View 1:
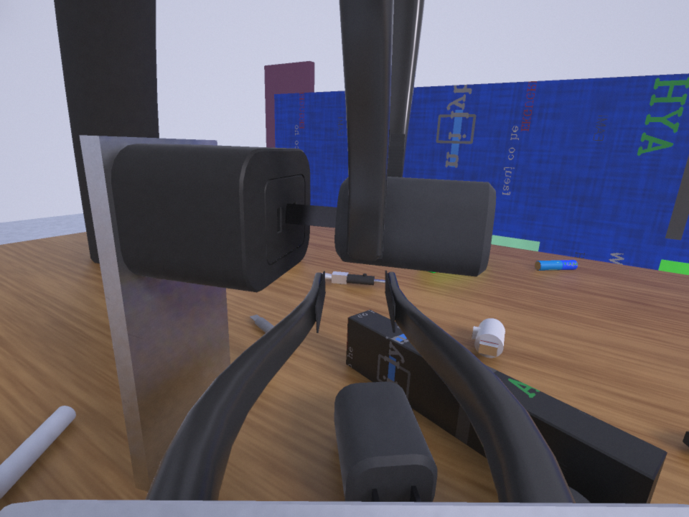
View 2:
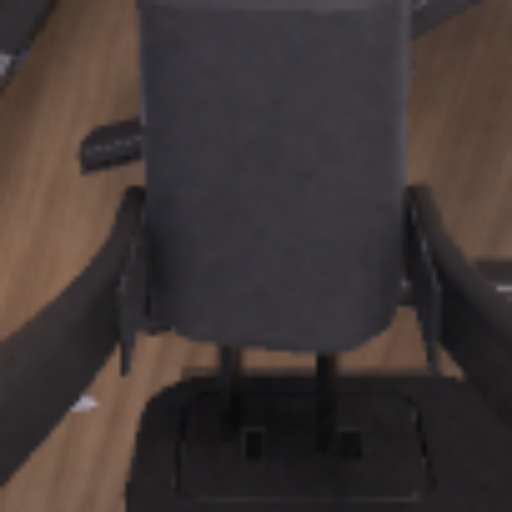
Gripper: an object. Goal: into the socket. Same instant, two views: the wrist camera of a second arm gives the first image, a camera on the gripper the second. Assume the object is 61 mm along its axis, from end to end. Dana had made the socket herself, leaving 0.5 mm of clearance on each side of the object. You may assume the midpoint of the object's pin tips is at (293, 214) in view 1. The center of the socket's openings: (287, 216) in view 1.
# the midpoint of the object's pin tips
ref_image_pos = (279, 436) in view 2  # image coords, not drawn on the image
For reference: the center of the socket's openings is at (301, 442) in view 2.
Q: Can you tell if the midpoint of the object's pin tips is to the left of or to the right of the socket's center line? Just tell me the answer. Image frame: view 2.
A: Left
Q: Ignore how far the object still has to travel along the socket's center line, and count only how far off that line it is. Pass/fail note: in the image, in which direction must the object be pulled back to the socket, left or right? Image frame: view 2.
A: Right
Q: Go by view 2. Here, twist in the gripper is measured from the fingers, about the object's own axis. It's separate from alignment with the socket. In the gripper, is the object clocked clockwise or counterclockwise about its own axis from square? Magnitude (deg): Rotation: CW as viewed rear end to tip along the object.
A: Clockwise, 13 degrees
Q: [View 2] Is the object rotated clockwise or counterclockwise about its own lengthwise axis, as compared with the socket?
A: Clockwise
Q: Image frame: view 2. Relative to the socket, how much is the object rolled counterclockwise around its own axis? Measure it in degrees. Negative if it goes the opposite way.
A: -13
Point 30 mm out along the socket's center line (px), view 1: (377, 224)
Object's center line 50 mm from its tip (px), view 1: (447, 227)
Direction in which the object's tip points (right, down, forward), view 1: [-0.96, -0.11, 0.24]
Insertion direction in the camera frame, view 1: [-0.96, -0.11, 0.24]
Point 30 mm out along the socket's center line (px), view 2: (301, 229)
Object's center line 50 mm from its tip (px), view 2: (276, 65)
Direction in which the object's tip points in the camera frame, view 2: [0.02, 0.95, 0.31]
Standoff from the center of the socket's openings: 1.0 mm
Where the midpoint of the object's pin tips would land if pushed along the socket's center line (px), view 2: (279, 443)
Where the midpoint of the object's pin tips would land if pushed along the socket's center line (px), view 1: (291, 214)
